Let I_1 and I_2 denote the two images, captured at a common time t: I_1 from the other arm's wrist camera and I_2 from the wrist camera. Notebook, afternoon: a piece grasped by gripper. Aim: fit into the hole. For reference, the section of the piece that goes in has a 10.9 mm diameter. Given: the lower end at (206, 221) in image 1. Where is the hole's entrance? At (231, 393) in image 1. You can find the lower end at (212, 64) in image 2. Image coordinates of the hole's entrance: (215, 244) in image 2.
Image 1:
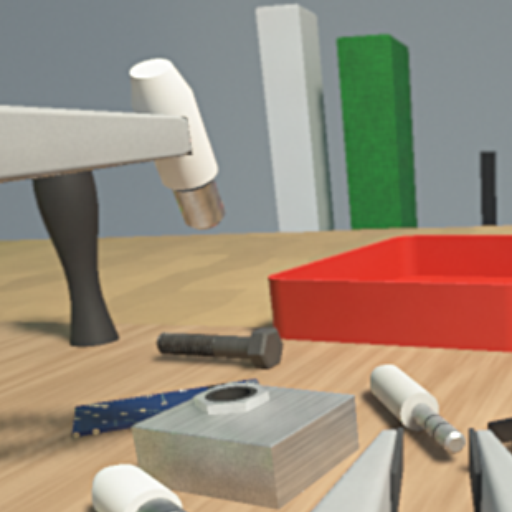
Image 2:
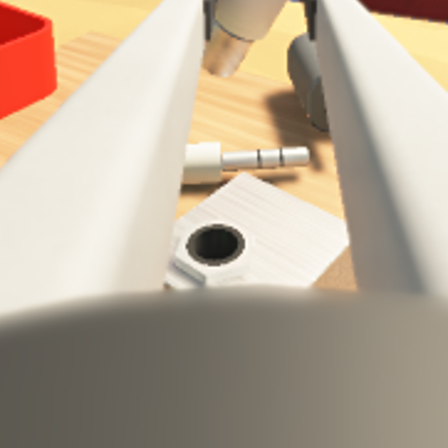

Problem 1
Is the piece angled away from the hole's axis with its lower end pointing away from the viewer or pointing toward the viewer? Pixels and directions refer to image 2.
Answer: Away
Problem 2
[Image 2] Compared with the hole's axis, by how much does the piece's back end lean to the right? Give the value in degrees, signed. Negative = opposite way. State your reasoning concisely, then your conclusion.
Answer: Lower end at (212, 64)
10 mm back along its center line: (231, 32)
If it were straight, that would be at (211, 24)
The difference has a component of 19.7 px to the right
At about 4.43 px/mm, that's 19.7 / 4.43 = 4.4 mm
Its back end leans asin(4.4 / 10) = 26° that way, so its lower end points to the left
Answer: 26
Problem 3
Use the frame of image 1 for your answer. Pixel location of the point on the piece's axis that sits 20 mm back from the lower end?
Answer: (181, 152)
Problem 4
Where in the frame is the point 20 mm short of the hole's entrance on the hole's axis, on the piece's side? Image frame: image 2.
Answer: (214, 173)
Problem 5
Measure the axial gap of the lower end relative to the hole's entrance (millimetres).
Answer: 48.5
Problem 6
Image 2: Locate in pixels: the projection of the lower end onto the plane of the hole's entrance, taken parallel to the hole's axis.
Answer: (215, 244)
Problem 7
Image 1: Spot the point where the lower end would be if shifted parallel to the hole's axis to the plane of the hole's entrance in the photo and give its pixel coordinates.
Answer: (230, 393)
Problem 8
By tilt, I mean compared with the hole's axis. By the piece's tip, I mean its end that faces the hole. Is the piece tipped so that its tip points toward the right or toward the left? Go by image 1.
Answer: Its tip points toward the right.
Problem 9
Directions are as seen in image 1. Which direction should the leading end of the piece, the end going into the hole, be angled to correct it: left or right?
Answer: left
